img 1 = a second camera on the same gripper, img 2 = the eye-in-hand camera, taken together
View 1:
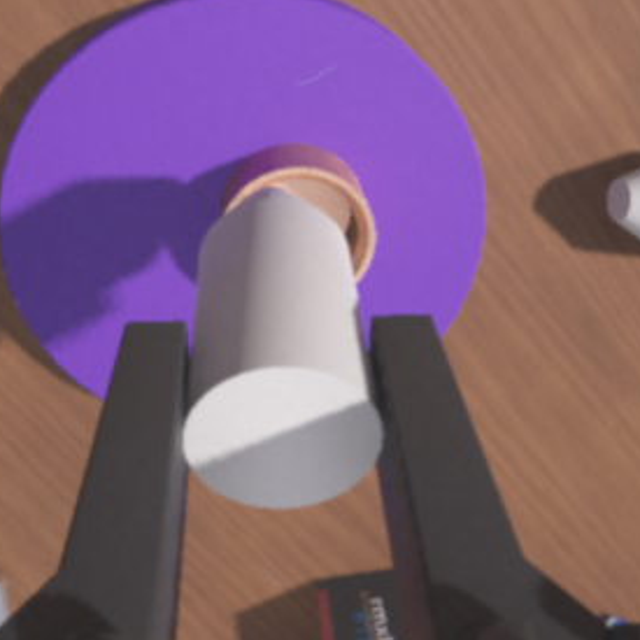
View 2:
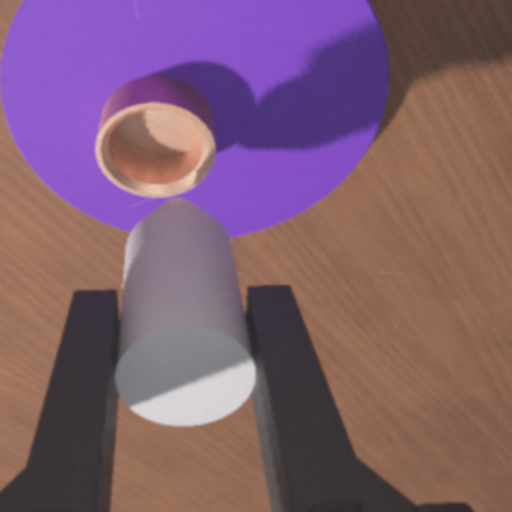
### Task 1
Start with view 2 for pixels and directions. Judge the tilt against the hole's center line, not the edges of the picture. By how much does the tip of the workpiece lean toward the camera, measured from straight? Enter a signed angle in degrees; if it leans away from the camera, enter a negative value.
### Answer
-9°
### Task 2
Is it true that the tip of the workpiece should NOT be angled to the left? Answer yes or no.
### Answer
yes
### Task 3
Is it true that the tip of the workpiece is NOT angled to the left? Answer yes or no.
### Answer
no
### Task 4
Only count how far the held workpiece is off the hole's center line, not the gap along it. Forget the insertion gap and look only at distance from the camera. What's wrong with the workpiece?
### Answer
Too far from the camera.
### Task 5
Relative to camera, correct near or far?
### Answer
Near
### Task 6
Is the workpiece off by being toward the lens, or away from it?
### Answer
Away from the lens, 13.1 mm.
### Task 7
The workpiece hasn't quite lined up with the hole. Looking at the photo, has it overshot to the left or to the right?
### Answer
It has overshot to the right.
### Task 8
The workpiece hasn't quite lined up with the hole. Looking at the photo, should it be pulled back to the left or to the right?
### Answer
It should be pulled back to the left.
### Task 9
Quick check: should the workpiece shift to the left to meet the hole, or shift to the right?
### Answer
It should shift to the left.
